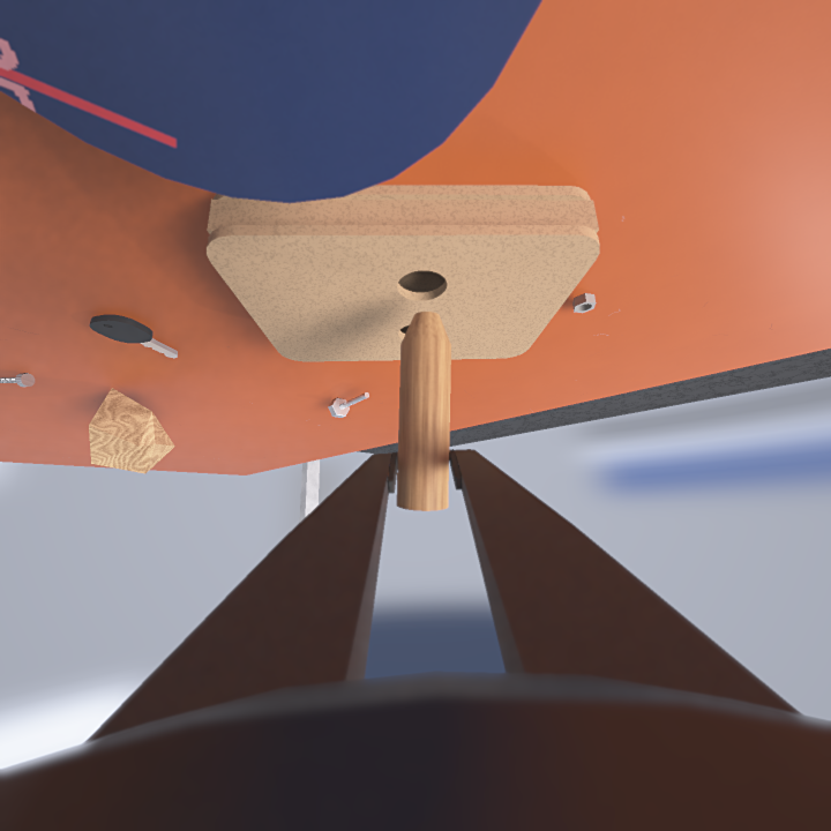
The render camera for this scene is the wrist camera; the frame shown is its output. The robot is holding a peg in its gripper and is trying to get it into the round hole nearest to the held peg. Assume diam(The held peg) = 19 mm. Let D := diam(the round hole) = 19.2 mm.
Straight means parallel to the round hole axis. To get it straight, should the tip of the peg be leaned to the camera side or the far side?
Lean it 12.4° to the far side.
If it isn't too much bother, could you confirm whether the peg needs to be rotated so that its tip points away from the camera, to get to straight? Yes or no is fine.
Yes
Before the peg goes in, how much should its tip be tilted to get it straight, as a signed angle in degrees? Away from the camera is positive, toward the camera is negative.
+12.4°
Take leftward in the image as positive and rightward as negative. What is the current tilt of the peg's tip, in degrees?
-3.9°
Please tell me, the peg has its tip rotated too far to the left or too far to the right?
Too far to the right.
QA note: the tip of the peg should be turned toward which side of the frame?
Left
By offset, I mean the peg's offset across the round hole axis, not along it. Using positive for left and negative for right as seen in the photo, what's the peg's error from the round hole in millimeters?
-1 mm
